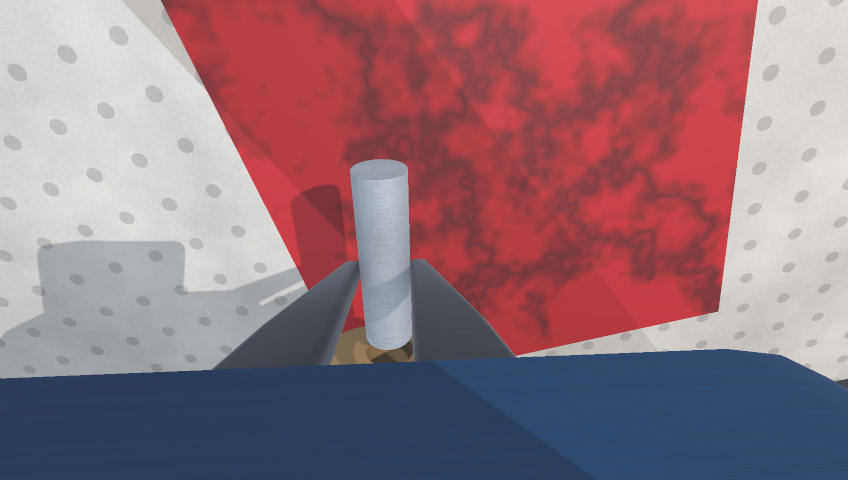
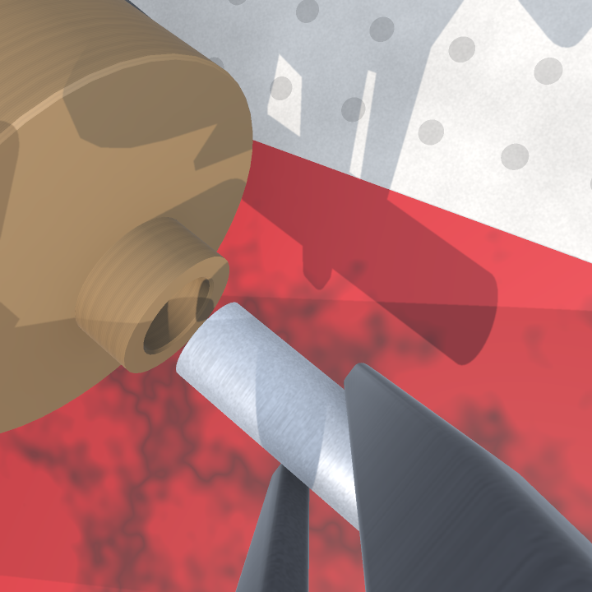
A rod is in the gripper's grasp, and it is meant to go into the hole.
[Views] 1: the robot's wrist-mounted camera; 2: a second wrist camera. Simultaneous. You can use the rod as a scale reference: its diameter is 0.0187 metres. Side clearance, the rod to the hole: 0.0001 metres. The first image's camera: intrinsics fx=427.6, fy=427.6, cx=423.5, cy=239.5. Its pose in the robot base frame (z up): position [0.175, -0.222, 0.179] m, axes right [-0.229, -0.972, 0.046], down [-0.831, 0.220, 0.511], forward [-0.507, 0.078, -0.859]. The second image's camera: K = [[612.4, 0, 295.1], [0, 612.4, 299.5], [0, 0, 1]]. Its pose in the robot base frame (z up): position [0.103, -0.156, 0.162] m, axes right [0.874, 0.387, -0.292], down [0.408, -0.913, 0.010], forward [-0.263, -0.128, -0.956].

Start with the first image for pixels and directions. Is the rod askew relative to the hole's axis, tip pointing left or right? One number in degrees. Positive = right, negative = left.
0
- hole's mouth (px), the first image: (389, 348)
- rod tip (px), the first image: (389, 333)
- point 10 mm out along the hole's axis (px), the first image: (388, 330)
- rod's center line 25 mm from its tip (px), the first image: (386, 283)
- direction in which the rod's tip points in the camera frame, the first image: [0.01, 0.86, 0.51]
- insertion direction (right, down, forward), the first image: [0.01, 0.86, 0.51]
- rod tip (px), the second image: (208, 338)
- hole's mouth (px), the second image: (179, 315)
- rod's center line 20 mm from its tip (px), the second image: (283, 401)
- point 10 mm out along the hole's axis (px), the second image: (215, 345)
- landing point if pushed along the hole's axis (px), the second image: (181, 316)
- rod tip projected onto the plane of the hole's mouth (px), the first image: (390, 346)
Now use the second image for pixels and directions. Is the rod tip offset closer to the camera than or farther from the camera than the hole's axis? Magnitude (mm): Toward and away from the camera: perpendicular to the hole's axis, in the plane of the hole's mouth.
1.0 mm farther
